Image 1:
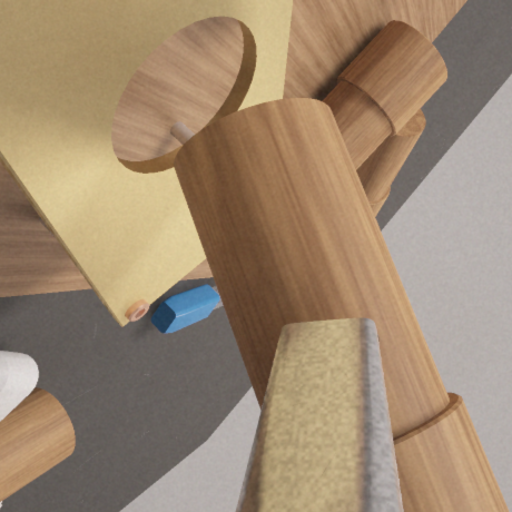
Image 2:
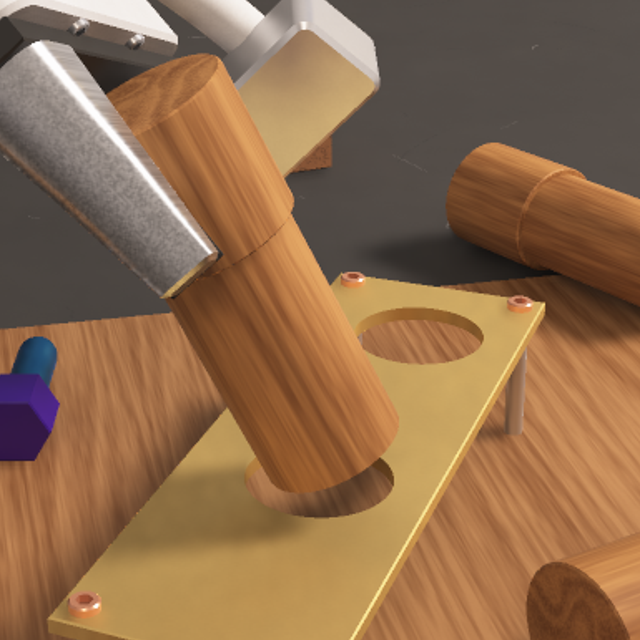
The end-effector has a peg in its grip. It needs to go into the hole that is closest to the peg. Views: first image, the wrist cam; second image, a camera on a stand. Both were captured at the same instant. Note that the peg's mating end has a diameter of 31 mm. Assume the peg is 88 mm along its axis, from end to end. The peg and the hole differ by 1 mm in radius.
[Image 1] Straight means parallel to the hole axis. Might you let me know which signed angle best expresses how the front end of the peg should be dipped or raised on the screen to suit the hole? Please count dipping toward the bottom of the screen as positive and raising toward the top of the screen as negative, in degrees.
+25°

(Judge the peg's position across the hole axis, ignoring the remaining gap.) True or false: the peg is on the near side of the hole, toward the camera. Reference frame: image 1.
False
